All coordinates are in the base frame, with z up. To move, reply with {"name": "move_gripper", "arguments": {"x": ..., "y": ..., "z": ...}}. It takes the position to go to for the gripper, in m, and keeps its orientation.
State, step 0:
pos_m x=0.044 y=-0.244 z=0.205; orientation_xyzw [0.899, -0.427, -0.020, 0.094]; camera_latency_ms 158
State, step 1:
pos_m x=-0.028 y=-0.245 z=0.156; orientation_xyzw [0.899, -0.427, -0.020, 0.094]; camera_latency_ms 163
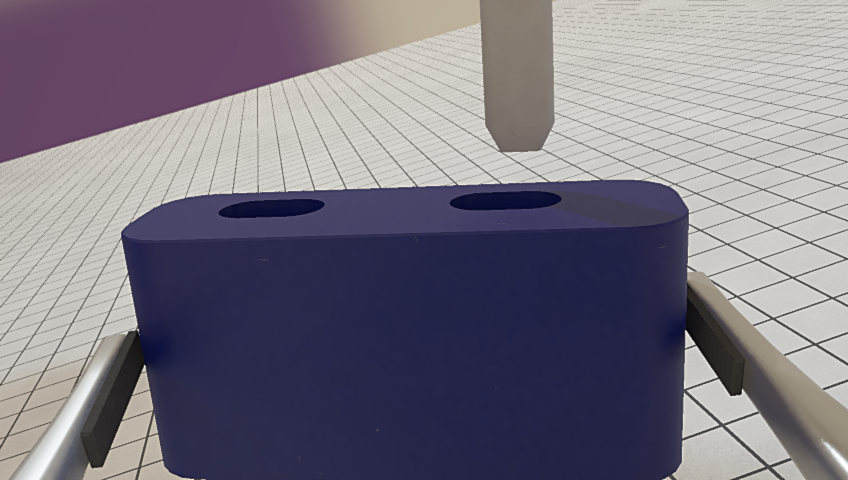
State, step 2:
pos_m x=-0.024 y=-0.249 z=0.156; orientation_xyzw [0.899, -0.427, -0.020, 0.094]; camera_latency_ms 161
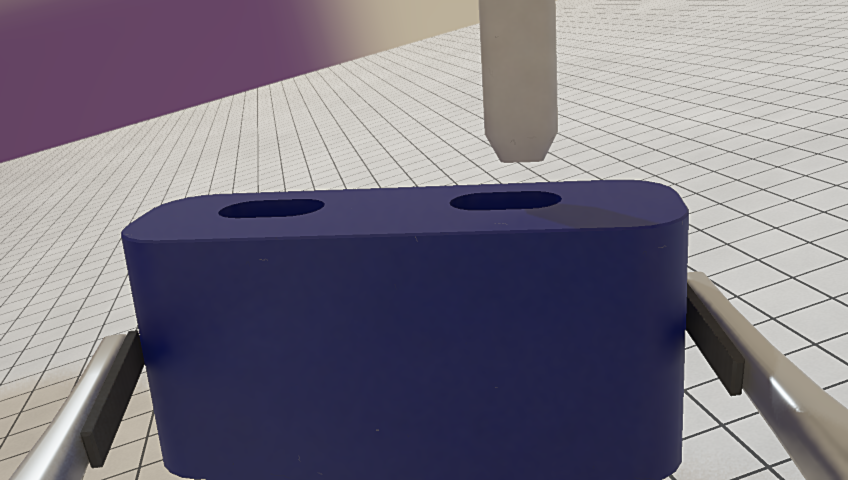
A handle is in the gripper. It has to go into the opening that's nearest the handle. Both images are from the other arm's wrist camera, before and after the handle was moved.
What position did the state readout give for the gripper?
x=-0.024 y=-0.249 z=0.156

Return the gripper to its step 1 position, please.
{"name": "move_gripper", "arguments": {"x": -0.028, "y": -0.245, "z": 0.156}}

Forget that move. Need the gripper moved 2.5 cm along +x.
{"name": "move_gripper", "arguments": {"x": 0.001, "y": -0.249, "z": 0.156}}
